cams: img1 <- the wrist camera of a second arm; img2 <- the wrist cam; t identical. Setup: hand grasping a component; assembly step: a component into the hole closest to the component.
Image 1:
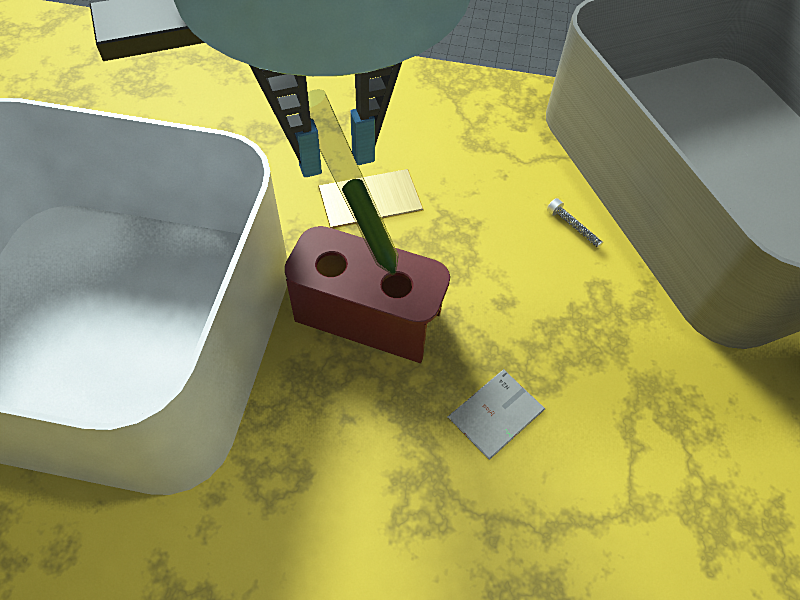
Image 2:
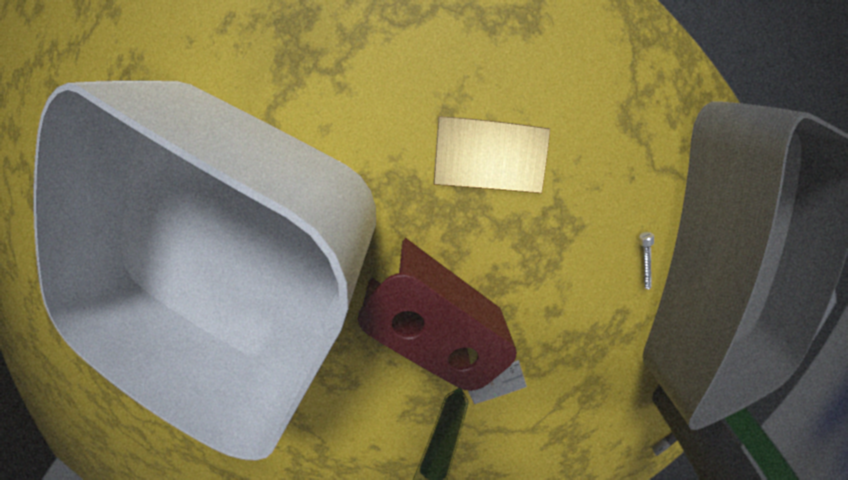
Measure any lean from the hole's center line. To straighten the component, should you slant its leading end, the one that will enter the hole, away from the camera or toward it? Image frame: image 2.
toward
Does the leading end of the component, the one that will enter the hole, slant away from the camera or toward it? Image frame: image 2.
away
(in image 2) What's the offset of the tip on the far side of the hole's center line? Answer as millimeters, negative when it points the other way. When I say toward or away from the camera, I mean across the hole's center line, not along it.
3.2
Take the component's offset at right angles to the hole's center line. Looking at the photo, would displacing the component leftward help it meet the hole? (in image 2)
No
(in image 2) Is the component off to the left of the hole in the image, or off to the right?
It's off to the left.
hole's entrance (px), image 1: (396, 284)
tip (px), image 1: (393, 272)
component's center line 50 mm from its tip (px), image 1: (355, 191)
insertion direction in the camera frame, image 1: [-0.03, 0.54, 0.84]
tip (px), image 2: (459, 390)
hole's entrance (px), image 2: (463, 359)
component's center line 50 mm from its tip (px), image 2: (434, 466)
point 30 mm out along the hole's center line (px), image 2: (471, 406)
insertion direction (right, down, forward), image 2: [0.00, -0.36, 0.93]
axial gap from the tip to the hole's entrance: 16.7 mm
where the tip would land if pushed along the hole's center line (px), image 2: (456, 365)
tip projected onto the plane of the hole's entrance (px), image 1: (392, 292)
